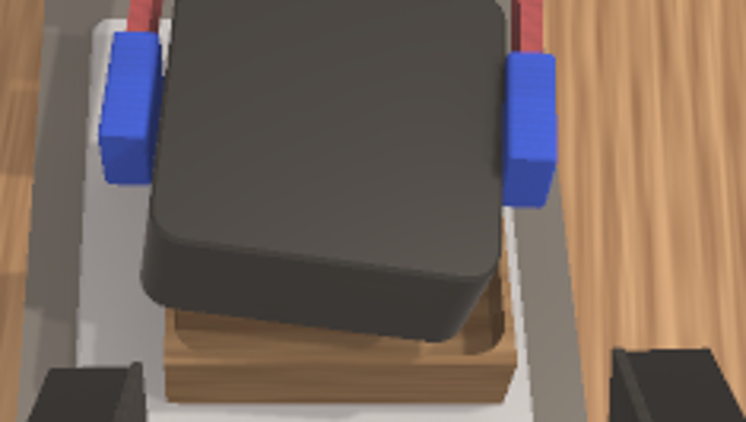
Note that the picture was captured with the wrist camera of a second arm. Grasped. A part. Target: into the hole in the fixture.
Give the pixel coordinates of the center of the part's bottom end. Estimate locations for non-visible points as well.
[312, 184]
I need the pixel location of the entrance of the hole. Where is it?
[335, 214]
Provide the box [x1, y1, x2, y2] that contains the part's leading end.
[140, 34, 467, 344]
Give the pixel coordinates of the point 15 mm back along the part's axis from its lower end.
[326, 139]
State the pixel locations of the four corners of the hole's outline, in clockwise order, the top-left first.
[178, 84], [482, 86], [508, 355], [173, 354]
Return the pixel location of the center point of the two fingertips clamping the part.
[324, 172]
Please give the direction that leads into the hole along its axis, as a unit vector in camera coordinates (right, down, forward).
[-0.02, 0.45, 0.89]
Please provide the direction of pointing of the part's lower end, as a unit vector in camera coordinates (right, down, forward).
[-0.13, 0.38, 0.92]
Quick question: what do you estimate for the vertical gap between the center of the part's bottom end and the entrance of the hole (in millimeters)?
5.8
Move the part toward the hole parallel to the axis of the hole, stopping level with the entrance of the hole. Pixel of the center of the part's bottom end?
[310, 202]
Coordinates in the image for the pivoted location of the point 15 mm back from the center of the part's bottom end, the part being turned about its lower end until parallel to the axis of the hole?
[317, 134]
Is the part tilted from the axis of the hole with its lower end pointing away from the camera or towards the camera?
away
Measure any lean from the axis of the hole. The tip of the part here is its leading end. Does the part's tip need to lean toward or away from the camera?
It needs to lean toward the camera.
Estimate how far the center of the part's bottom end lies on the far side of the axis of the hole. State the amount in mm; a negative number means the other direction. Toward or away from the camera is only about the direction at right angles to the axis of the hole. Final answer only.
1.9
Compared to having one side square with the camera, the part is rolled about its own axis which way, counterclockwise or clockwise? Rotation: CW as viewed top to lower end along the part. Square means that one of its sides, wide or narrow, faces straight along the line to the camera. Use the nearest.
counterclockwise
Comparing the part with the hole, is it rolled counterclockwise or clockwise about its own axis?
clockwise
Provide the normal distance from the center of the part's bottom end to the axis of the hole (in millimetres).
5.2
